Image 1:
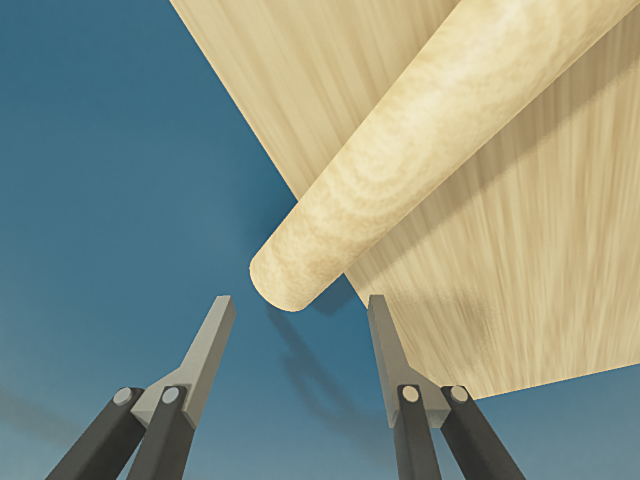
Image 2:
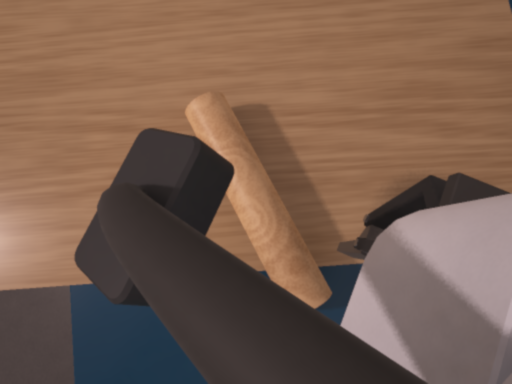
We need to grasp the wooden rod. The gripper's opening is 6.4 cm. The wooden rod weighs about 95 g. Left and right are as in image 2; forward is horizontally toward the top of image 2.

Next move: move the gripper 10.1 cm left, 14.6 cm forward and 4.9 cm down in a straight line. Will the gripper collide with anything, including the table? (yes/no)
yes
